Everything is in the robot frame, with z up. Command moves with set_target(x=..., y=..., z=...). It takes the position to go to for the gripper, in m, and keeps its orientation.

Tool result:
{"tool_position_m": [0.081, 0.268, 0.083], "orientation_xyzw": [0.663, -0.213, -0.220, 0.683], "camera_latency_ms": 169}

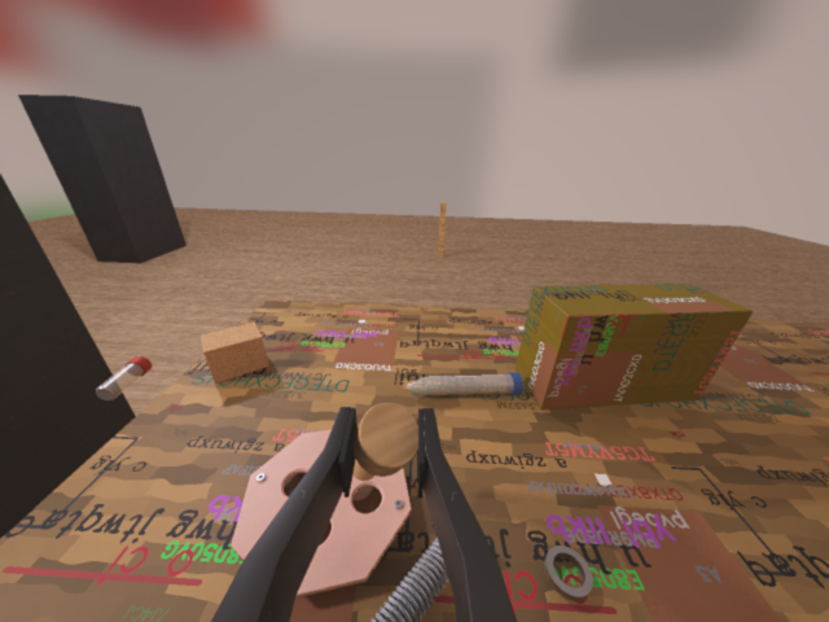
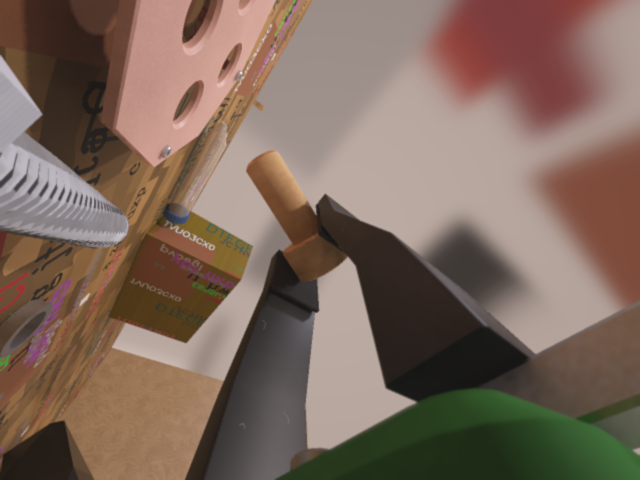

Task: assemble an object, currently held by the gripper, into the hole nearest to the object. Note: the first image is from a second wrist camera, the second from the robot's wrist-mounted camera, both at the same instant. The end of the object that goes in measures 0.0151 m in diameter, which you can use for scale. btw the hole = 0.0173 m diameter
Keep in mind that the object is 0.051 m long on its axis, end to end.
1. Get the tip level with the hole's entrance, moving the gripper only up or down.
set_target(x=0.081, y=0.268, z=0.053)
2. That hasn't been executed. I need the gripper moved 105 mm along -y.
set_target(x=0.081, y=0.163, z=0.083)
